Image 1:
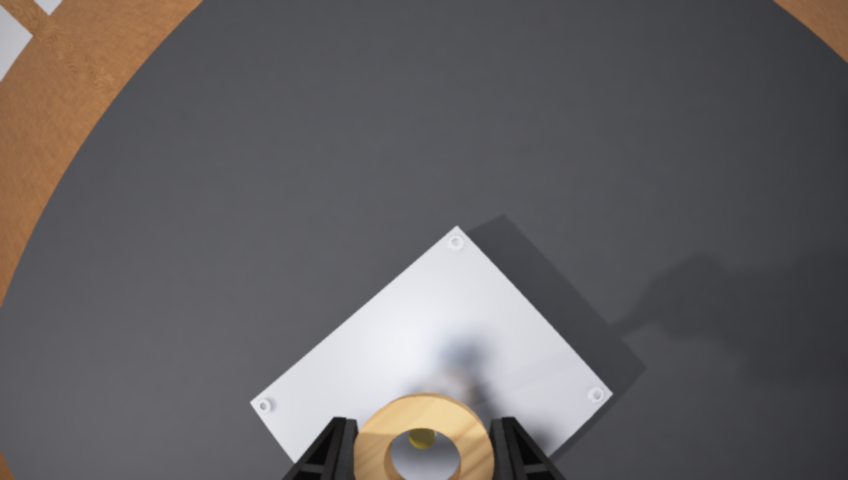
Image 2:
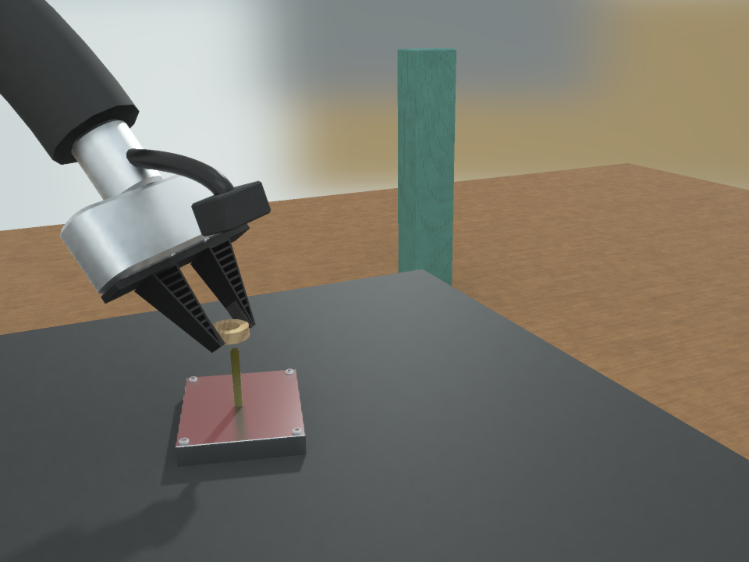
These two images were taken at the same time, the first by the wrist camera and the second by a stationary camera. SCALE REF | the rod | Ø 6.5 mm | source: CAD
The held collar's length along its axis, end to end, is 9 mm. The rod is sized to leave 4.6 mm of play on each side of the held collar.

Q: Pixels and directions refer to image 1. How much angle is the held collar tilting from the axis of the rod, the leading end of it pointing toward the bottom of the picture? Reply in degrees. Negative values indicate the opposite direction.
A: 0

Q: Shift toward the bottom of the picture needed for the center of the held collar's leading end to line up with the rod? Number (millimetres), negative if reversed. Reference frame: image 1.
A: -1.7

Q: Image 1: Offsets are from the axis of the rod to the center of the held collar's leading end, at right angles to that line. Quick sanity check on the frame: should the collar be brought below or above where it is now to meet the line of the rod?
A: Above

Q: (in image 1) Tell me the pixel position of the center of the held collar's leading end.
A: (425, 453)

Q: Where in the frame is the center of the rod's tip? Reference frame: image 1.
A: (421, 437)

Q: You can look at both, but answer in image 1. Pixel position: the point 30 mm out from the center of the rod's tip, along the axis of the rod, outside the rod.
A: (405, 472)

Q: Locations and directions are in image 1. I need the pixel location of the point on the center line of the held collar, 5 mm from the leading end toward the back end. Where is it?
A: (423, 459)

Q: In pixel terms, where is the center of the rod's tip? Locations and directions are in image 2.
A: (234, 349)

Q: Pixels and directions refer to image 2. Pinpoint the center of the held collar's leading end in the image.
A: (230, 337)

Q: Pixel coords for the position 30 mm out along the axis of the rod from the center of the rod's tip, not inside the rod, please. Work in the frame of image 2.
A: (231, 311)

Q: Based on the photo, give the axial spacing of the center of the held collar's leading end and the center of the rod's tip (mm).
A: 9.7

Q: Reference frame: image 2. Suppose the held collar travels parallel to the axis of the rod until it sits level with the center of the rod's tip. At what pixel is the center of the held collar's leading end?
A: (231, 349)

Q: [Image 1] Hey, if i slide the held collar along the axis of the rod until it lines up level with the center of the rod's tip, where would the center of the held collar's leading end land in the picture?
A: (429, 443)
